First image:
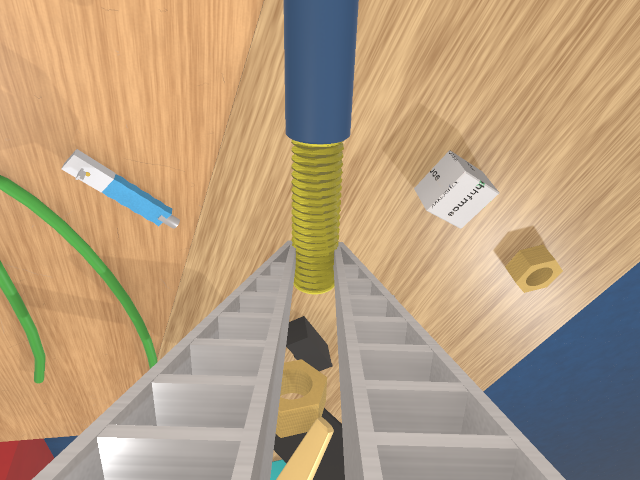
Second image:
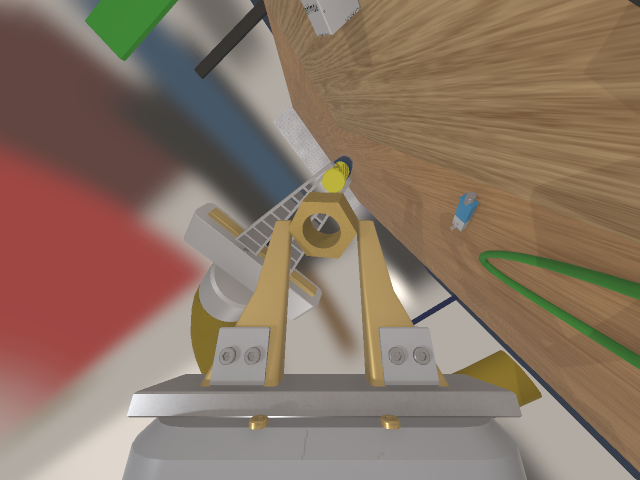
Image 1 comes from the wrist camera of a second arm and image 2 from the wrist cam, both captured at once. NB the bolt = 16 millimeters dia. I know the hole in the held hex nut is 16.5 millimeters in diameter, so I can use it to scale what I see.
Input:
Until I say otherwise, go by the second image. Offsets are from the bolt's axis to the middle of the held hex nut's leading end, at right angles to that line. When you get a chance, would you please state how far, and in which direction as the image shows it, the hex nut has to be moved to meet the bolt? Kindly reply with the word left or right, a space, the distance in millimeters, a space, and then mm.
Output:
left 2.7 mm
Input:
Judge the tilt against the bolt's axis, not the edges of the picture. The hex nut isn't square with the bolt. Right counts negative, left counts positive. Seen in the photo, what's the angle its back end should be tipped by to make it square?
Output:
-2°
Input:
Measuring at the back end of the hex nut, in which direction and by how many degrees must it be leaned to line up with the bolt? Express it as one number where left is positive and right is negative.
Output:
-2°
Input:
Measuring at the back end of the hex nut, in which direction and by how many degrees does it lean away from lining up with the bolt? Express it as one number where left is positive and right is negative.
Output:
+2°
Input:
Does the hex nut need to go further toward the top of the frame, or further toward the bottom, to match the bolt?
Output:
Further toward the top
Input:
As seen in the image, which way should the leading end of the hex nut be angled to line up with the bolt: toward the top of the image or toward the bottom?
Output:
bottom
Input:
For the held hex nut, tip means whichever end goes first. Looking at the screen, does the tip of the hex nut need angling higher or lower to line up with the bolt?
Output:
Lower
